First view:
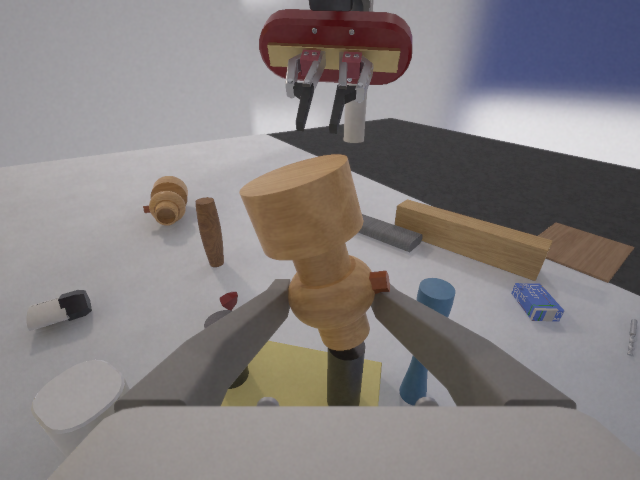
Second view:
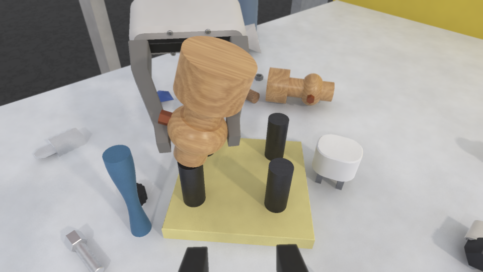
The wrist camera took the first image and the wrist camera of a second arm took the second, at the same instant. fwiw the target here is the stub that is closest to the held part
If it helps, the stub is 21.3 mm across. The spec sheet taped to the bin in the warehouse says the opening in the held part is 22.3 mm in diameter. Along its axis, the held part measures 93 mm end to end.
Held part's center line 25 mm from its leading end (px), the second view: (196, 133)
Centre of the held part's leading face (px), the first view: (345, 331)
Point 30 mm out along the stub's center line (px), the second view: (186, 133)
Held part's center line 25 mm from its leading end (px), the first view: (333, 296)
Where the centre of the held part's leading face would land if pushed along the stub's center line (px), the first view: (344, 342)
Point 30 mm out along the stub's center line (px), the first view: (348, 304)
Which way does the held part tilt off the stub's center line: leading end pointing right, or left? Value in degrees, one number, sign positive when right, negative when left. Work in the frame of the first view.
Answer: +17
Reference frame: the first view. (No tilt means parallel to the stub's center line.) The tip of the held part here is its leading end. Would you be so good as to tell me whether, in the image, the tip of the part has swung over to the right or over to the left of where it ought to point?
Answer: It has swung 17° over to the right.
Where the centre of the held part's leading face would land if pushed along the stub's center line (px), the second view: (191, 162)
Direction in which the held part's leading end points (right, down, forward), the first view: [0.28, 0.87, 0.41]
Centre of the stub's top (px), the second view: (190, 160)
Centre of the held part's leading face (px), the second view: (190, 154)
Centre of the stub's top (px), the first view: (346, 345)
